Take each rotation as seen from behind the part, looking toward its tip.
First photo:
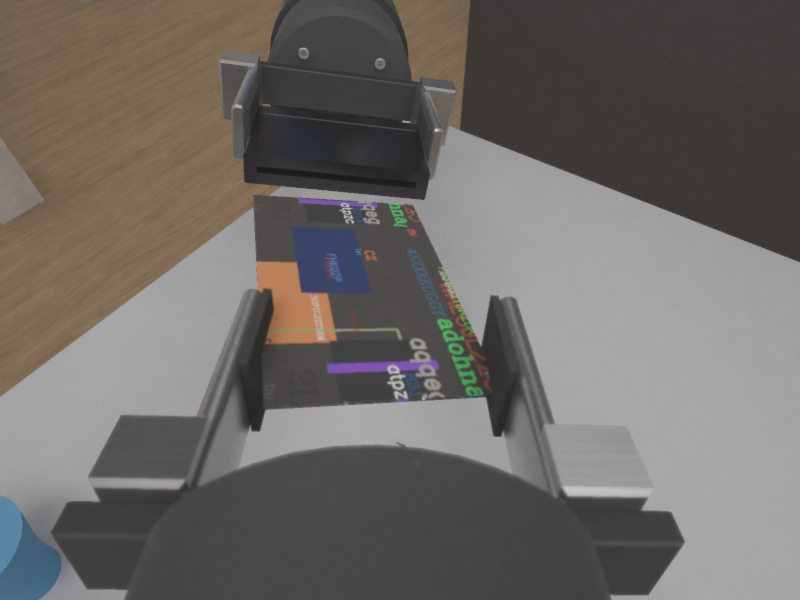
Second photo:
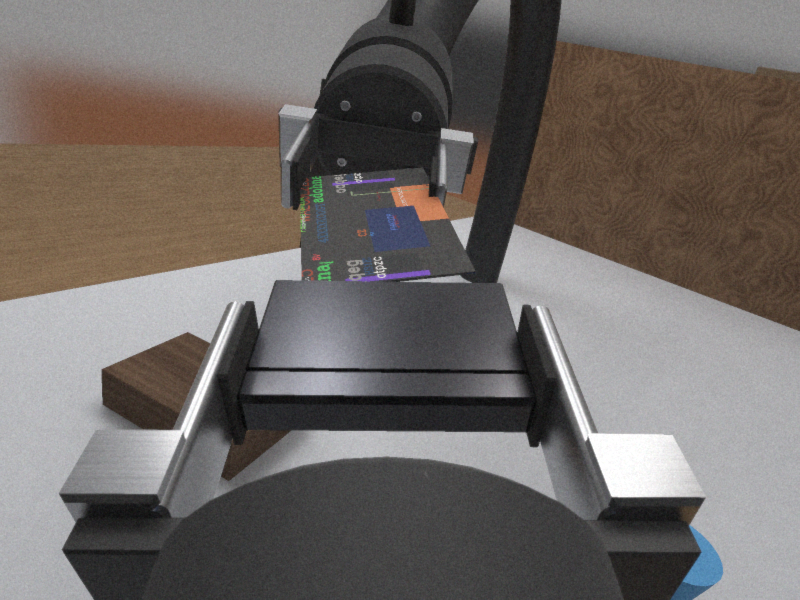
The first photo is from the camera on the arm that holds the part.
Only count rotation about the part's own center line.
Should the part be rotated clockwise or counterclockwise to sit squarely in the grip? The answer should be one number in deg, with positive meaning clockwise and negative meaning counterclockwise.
-9
